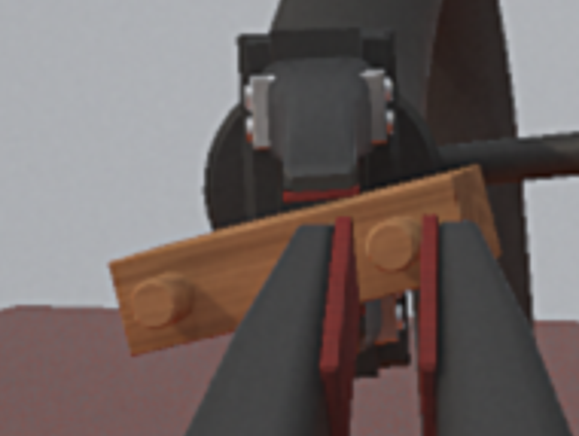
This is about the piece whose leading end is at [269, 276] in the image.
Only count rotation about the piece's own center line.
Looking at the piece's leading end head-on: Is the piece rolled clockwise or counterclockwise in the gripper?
Counterclockwise
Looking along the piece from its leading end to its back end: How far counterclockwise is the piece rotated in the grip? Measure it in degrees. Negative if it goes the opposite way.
12
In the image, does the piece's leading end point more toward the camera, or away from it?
Toward
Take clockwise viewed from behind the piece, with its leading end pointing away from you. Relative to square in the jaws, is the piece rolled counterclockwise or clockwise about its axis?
Clockwise
